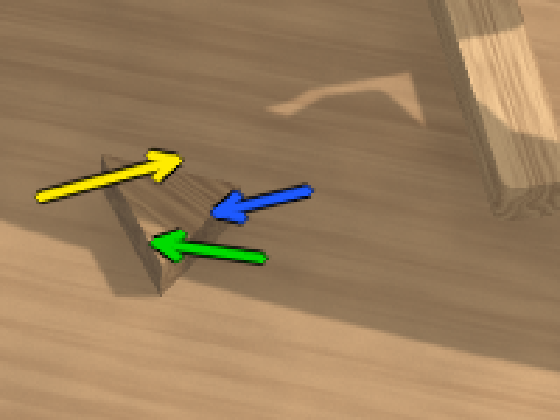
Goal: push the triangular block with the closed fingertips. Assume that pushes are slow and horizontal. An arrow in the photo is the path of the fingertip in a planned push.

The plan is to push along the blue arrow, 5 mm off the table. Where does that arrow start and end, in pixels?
From (307, 190) to (217, 212)

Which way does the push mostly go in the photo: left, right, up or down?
left

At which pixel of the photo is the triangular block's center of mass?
(166, 217)

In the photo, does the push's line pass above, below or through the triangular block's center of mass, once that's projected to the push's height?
Through it

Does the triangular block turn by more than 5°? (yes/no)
no
